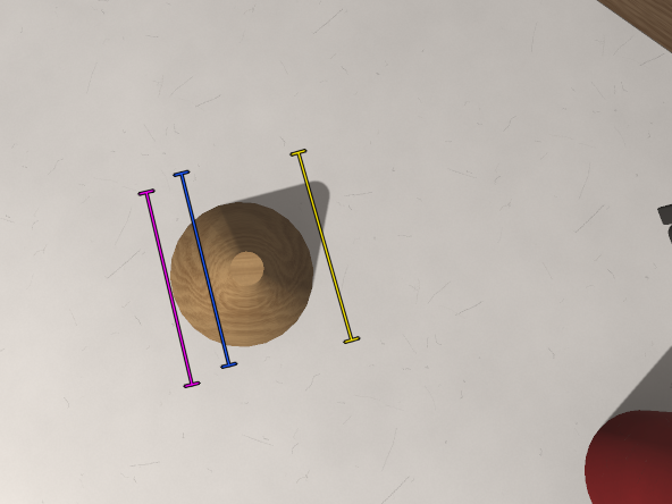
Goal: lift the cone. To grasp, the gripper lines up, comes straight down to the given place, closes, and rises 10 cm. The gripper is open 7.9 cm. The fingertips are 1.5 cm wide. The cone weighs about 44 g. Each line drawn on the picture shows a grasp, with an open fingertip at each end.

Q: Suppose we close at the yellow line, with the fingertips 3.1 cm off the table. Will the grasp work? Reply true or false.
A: false
